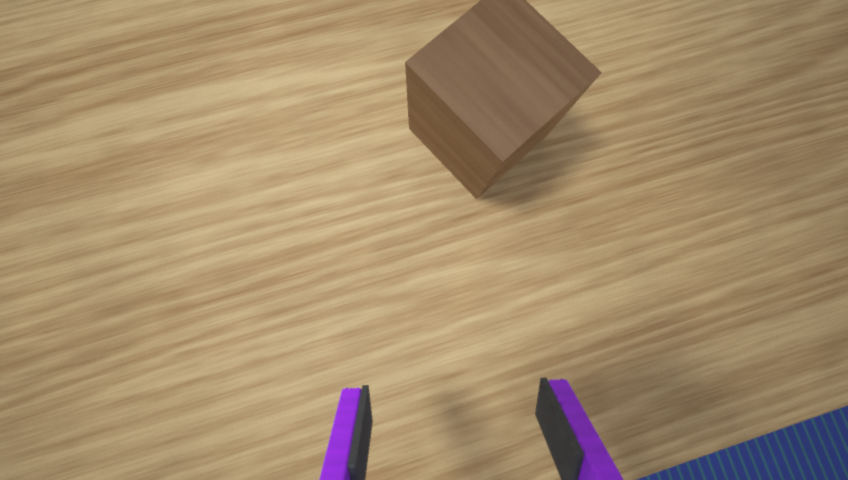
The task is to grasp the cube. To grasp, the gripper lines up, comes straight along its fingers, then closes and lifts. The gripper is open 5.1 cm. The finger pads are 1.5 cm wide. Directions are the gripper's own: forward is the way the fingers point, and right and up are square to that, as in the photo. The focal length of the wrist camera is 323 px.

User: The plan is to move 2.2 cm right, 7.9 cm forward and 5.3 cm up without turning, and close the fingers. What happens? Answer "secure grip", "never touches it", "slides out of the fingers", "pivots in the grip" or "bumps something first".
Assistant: slides out of the fingers
